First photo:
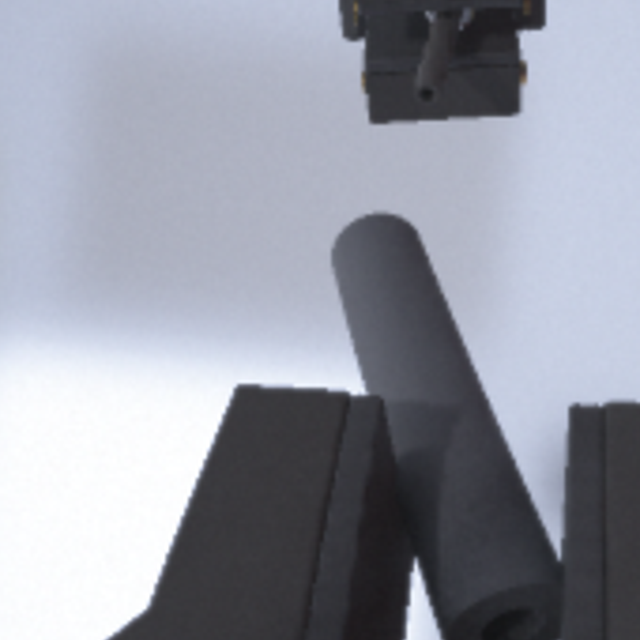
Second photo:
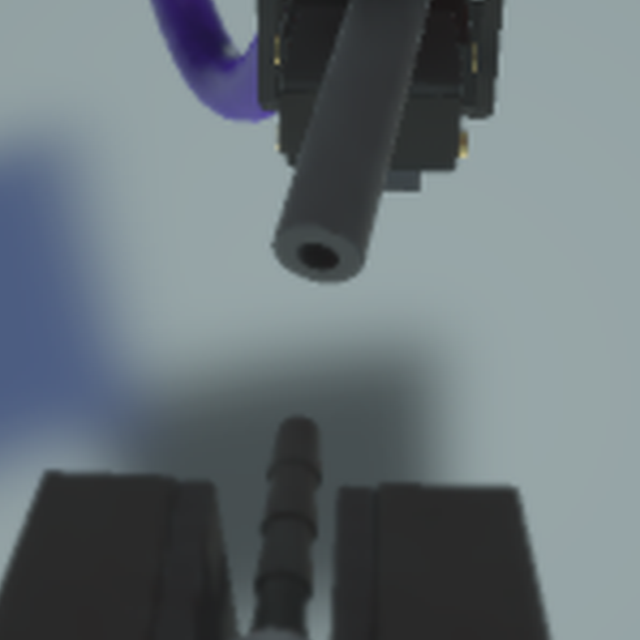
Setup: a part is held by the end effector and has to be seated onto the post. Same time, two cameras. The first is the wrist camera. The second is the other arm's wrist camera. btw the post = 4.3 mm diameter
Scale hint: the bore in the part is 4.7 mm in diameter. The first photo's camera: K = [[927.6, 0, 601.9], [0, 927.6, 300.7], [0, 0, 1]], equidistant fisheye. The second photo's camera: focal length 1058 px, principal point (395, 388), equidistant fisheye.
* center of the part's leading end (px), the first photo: (376, 251)
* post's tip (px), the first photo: (427, 94)
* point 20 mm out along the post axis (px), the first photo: (403, 193)
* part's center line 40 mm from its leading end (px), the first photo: (477, 537)
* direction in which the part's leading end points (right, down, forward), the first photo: [-0.37, -0.57, 0.73]
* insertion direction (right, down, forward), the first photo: [0.00, -0.73, 0.69]
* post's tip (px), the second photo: (299, 431)
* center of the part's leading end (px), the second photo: (317, 256)
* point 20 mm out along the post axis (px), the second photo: (313, 294)
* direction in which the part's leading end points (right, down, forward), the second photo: [-0.17, 0.85, -0.50]
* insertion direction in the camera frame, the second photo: [0.00, 0.63, -0.78]
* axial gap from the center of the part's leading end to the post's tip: 29.4 mm
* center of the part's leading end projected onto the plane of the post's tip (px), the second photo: (296, 445)
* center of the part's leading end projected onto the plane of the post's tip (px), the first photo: (416, 96)
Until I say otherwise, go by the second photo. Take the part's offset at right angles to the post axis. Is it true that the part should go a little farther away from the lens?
No
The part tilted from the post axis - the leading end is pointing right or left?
left
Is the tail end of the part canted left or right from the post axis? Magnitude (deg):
right, 7 deg
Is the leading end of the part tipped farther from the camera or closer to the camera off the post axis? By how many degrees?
farther, 22 deg
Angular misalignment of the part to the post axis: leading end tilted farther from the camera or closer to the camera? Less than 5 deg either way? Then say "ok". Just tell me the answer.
farther
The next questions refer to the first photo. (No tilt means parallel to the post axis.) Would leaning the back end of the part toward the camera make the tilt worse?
Yes
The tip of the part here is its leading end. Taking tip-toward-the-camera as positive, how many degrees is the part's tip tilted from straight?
-15 degrees
